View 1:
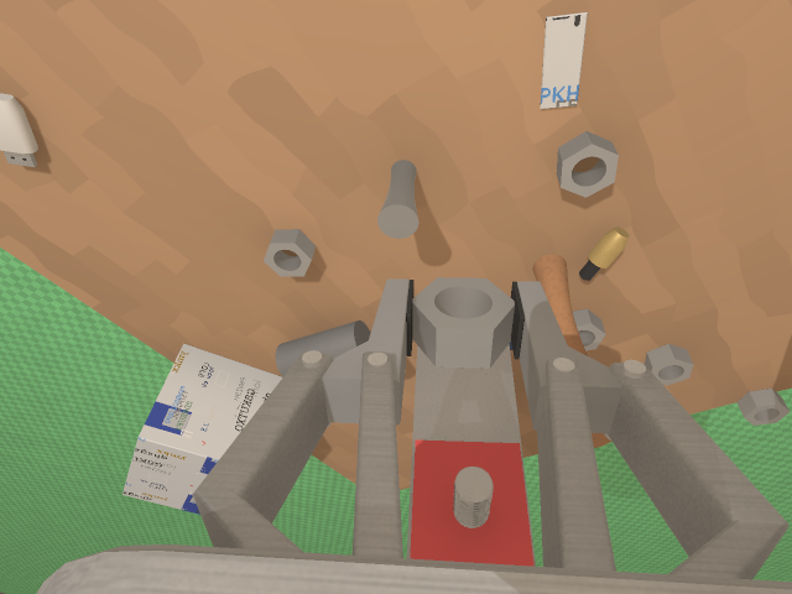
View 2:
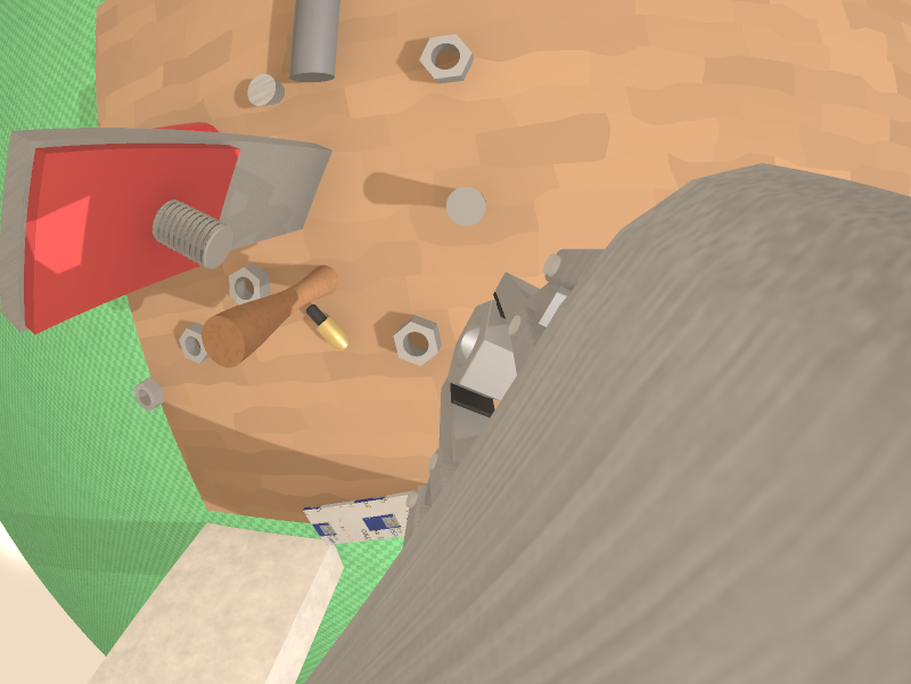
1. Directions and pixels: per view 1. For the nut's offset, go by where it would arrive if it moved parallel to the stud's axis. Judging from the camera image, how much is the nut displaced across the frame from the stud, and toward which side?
8.1 mm toward the left
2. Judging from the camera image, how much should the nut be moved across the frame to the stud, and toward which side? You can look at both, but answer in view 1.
8.1 mm toward the right
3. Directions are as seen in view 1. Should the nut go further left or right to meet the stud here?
right
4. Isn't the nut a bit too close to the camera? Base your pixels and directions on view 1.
No
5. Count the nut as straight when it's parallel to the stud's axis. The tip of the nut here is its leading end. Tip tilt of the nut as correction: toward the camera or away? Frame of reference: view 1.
As correction, the tip should be tilted 10° away from the camera.
